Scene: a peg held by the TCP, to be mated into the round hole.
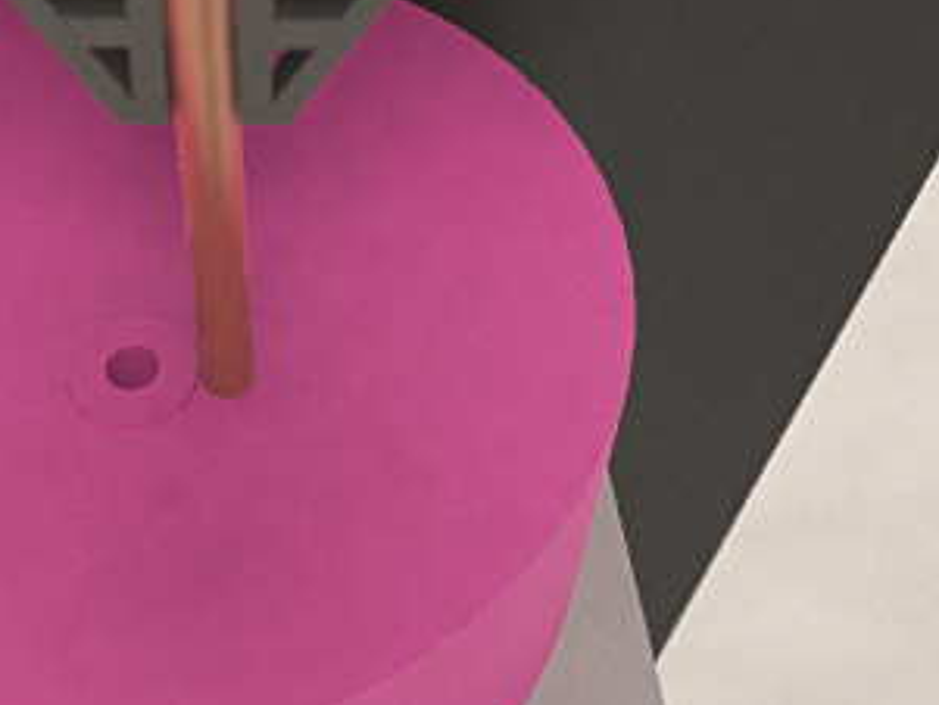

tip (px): [228, 375]
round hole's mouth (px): [132, 367]
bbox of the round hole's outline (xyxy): [105, 345, 159, 389]
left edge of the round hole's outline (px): [105, 369]
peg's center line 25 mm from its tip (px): [216, 230]
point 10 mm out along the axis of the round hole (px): [126, 306]
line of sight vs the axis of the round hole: 39°

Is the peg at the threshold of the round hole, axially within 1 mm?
yes
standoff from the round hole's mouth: 0.4 mm
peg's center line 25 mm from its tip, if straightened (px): [223, 211]
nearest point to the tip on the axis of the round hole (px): [132, 364]
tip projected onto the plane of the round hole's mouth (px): [228, 377]

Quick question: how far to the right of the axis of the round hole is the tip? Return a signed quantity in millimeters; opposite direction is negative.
+10.4

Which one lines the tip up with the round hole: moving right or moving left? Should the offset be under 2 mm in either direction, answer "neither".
left

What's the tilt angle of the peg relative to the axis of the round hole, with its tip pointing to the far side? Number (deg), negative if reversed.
+5

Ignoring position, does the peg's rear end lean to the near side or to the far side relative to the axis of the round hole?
near side

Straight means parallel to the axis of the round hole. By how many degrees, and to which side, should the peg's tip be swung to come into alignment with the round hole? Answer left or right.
2 degrees, left

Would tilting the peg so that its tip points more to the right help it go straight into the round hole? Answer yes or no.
no

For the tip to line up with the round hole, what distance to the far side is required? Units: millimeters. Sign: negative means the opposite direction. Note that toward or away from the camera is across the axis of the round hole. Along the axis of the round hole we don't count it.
+2.6

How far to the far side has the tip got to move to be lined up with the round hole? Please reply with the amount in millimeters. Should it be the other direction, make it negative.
+2.6
